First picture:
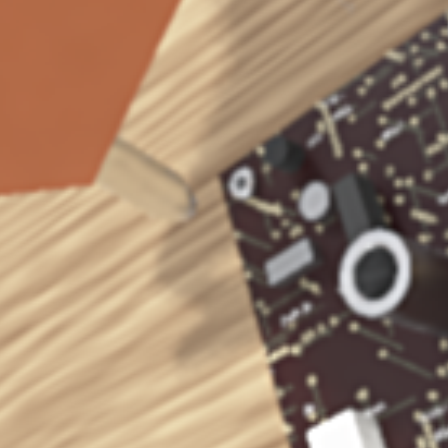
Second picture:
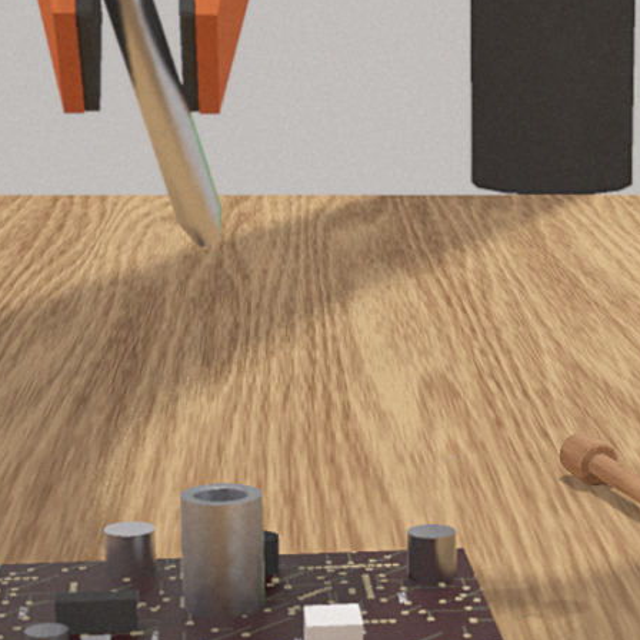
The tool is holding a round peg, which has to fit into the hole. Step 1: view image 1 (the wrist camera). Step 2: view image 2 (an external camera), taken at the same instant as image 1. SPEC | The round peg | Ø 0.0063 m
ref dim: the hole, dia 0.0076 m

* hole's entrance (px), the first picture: (374, 272)
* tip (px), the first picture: (188, 209)
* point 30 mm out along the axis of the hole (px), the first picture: (219, 223)
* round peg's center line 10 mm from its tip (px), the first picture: (126, 171)
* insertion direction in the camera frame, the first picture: [0.78, 0.27, 0.57]
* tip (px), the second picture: (209, 243)
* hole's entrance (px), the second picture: (221, 494)
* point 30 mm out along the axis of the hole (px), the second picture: (214, 281)
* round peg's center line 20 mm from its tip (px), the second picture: (161, 98)
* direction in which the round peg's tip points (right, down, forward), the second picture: [0.26, 0.91, 0.31]
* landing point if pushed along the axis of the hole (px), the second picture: (216, 494)
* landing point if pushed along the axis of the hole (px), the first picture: (373, 268)
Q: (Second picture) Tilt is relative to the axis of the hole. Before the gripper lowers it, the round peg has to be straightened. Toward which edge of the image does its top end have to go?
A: Right
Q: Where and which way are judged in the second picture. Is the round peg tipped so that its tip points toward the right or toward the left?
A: Its tip points toward the right.
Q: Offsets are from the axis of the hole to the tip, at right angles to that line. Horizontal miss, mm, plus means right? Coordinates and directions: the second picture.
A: -0.6 mm
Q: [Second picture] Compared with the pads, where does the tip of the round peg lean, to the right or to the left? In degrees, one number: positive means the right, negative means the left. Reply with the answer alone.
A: +16
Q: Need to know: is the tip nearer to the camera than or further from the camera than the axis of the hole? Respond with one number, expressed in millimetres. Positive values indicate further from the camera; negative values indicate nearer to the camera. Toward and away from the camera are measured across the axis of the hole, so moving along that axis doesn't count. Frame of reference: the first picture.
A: +0.4
